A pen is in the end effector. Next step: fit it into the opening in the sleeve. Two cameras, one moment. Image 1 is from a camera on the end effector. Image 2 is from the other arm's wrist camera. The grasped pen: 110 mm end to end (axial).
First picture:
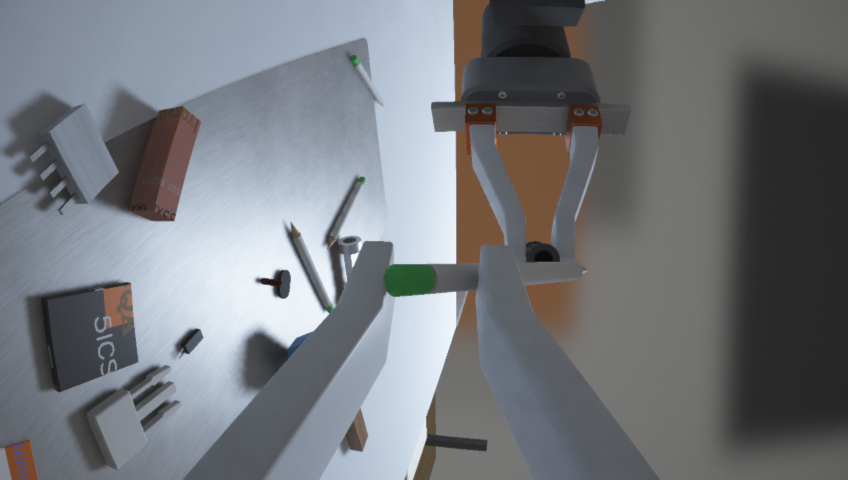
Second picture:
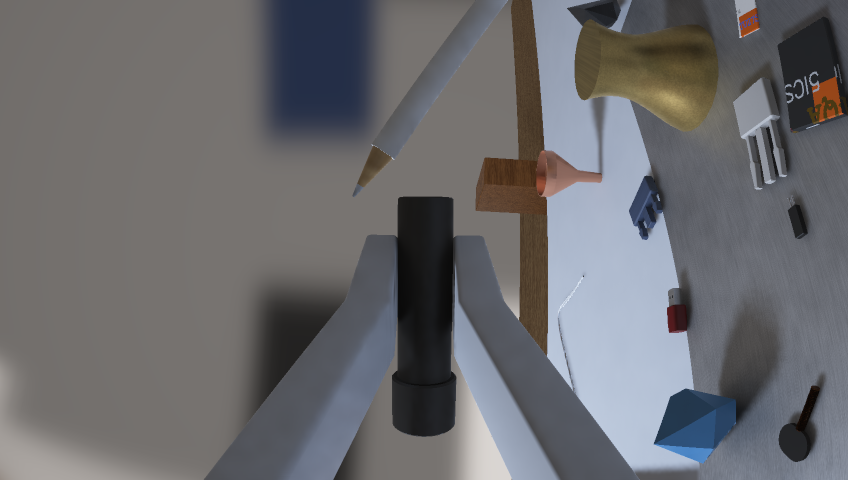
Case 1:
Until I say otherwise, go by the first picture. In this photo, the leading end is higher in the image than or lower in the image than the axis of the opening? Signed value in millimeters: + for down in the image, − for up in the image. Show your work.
Leading end at (587, 269), opening at (543, 260)
Gap along the axis ≈ 0.3 mm
Pushed straight in, it lands at (587, 269)
Its miss has a component of 10.0 px down in the image
Scale that way ≈ 2.41 px/mm
Offset = 10.0 / 2.41 = 4.1 mm
Final answer: 4.1
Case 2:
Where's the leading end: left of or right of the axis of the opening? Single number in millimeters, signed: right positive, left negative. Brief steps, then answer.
Leading end at (587, 269), opening at (543, 260)
Gap along the axis ≈ 0.3 mm
Pushed straight in, it lands at (587, 269)
Its miss has a component of 43.8 px right
Scale that way ≈ 2.34 px/mm
Offset = 43.8 / 2.34 = 18.7 mm
Final answer: 18.7
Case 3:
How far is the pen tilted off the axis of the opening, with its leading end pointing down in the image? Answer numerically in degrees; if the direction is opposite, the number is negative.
1
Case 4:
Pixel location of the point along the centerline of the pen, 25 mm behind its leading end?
(562, 271)
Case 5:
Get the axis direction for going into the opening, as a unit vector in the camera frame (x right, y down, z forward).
[0.17, 0.00, 0.99]
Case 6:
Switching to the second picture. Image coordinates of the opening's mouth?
(425, 197)
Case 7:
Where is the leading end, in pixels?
(353, 196)
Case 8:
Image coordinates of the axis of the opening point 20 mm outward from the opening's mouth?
(426, 118)
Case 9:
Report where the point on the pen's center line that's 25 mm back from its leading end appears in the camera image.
(406, 117)
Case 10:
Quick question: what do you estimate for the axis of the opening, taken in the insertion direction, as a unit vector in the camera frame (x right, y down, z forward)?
[-0.01, 1.00, 0.06]
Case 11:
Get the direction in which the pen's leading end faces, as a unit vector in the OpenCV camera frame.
[-0.56, 0.83, 0.06]
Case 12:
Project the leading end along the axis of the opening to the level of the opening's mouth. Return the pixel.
(353, 198)
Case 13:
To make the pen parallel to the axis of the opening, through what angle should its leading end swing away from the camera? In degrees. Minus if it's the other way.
-4
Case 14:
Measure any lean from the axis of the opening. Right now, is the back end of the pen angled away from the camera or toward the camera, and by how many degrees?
Toward the camera, 4 degrees
